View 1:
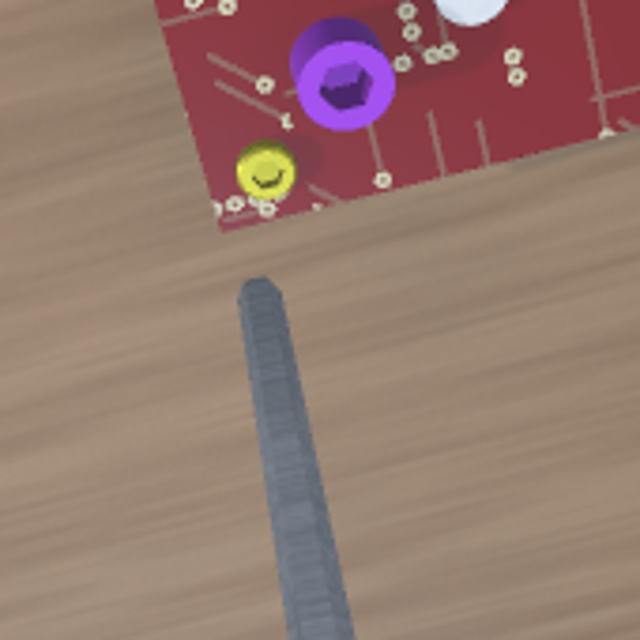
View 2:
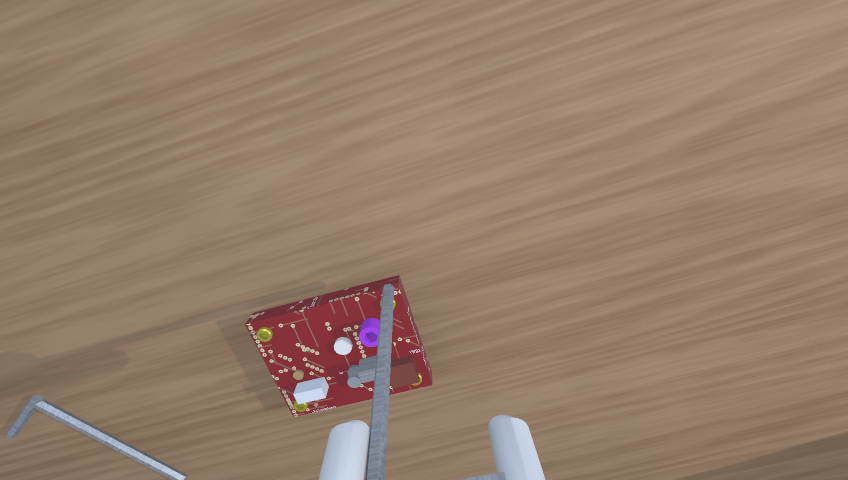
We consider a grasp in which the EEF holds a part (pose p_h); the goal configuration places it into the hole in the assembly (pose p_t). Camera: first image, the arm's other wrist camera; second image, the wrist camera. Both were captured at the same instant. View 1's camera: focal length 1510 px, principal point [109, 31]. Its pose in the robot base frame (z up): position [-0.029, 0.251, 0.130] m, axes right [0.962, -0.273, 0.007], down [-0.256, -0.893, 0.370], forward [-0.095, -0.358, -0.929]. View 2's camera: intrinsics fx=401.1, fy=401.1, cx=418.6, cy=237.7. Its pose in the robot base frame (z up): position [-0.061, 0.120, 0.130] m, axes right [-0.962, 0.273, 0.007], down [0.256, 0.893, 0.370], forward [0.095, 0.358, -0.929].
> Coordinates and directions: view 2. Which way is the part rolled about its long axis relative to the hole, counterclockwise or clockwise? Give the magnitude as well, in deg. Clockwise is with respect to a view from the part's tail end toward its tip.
2° clockwise
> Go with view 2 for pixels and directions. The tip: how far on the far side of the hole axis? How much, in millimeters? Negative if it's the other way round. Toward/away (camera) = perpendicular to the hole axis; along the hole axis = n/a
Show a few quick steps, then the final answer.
View 2: tip at [388, 287], hole at [370, 337]
View 1: tip at [258, 294], hole at [346, 86]
Let g be the gap along the axis, d the offset away from view 2's camera, and s the offset to the right in view 2
s ≈ 3.3 mm
In view 2 it looks -16.2 mm out along the axis: 0.59 g + 0.81 d - 0.02 s = -16.2
In view 1 it looks 14.5 mm out along the axis: 0.43 g - 0.77 d - 0.47 s = 14.5
Solving: g = 0.7 mm, d = -20.4 mm
Answer: -20.4
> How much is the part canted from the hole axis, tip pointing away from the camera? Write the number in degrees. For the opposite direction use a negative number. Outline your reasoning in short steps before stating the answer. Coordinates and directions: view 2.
Tip at [388, 287]
50 mm back along its center line: [379, 420]
If it were straight, that would be at [373, 403]
The difference has a component of 16.3 px away from the camera
At about 3.63 px/mm, that's 16.3 / 3.63 = 4.5 mm
Its tail end leans asin(4.5 / 50) = 5° that way, so its tip points toward the camera
Answer: -5
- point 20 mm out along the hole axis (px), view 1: [389, 199]
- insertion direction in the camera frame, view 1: [-0.01, -0.37, 0.93]
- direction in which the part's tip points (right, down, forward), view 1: [0.01, -0.28, 0.96]
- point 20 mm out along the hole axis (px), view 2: [363, 377]
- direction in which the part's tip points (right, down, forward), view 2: [-0.03, -0.46, 0.89]
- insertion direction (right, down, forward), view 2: [-0.01, -0.37, 0.93]
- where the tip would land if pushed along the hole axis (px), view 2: [388, 286]
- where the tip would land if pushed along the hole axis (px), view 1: [258, 289]
